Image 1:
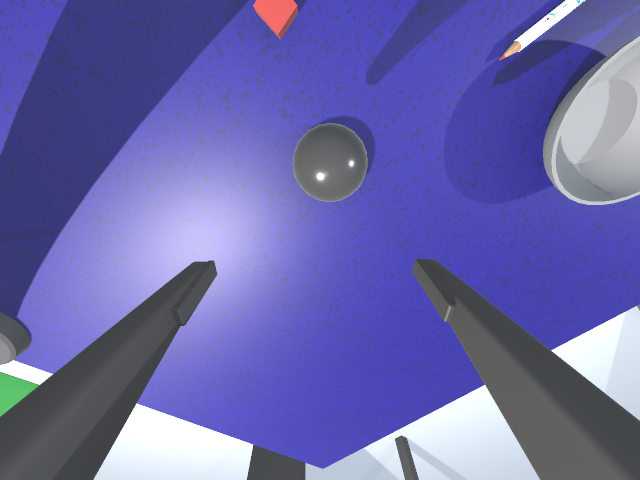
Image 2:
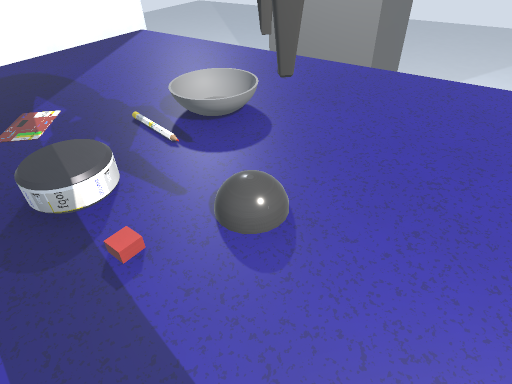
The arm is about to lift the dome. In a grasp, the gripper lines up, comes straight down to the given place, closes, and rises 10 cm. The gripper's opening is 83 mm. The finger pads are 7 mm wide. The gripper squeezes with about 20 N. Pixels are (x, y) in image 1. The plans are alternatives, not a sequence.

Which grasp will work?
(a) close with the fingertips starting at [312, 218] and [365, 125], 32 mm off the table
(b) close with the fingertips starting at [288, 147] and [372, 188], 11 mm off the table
(b)
